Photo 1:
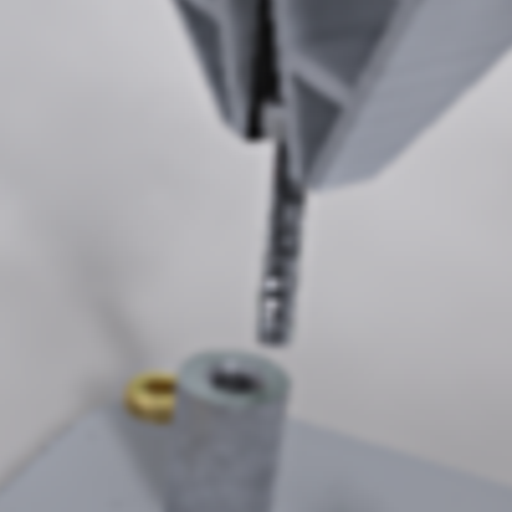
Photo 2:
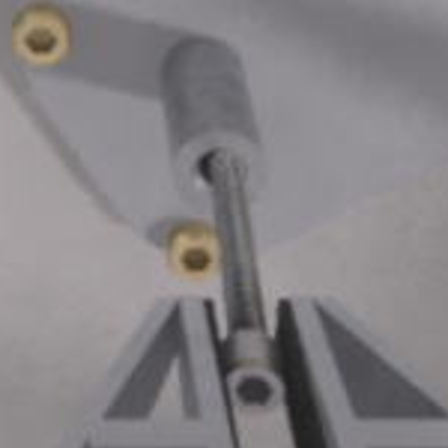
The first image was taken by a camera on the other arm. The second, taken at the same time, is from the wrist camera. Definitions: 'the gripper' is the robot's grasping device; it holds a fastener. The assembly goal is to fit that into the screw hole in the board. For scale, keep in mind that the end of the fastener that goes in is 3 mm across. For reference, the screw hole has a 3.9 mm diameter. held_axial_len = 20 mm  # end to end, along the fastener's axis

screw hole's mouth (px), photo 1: x=234, y=377
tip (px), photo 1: x=274, y=340
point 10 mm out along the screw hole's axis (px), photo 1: x=249, y=263
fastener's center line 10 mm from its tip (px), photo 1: x=285, y=222
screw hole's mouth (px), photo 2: x=220, y=173
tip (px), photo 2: x=226, y=164
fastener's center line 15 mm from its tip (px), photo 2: x=246, y=325
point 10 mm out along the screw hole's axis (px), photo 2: x=238, y=271
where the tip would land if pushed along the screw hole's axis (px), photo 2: x=222, y=141
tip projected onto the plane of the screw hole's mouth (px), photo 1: x=270, y=369
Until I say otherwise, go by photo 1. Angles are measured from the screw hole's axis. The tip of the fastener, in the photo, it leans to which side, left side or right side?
right
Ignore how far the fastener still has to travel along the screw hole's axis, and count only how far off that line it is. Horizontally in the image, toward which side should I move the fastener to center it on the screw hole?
The left.
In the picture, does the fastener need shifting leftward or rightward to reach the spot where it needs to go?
It needs shifting leftward.
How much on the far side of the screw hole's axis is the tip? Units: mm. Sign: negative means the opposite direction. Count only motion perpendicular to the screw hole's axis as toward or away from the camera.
2.0
